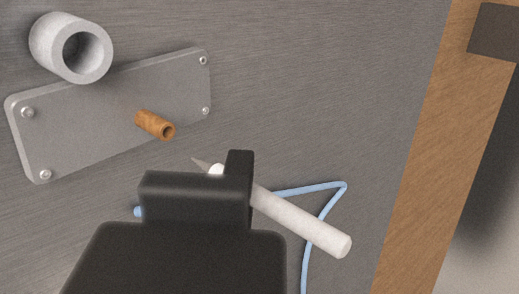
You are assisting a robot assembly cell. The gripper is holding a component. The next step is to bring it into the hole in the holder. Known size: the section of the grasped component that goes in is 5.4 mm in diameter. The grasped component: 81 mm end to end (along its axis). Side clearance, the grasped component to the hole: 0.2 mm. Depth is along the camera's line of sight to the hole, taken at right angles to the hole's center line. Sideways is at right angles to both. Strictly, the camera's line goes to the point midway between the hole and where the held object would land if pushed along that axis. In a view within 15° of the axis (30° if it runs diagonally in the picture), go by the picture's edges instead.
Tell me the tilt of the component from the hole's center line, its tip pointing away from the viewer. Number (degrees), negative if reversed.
0

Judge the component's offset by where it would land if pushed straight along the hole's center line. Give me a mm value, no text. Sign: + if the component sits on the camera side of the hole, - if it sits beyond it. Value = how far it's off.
-4.7

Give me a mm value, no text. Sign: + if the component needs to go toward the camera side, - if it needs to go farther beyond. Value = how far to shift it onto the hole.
4.7

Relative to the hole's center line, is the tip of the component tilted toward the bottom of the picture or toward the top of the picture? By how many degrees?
0°
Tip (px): (191, 158)
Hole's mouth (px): (167, 132)
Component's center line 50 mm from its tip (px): (276, 207)
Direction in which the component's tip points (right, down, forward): [-0.73, -0.36, 0.58]
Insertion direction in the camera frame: [-0.73, -0.36, 0.58]
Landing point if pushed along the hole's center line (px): (169, 144)
